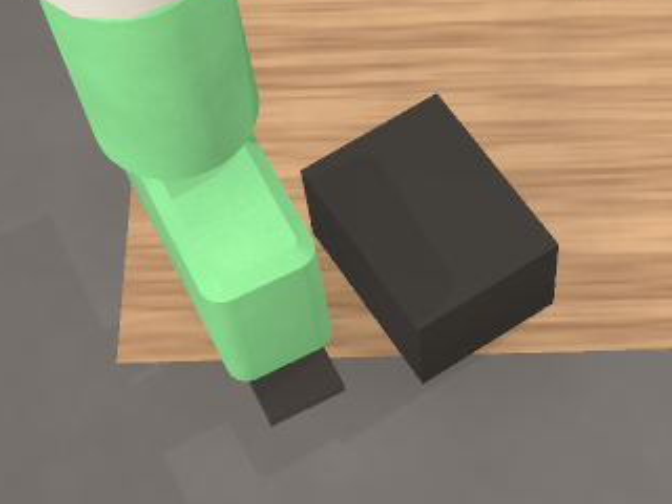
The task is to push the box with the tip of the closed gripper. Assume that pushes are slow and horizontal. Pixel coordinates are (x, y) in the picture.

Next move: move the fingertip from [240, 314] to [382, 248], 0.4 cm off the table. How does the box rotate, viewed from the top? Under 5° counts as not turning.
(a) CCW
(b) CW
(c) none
b

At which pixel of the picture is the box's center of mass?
[429, 238]
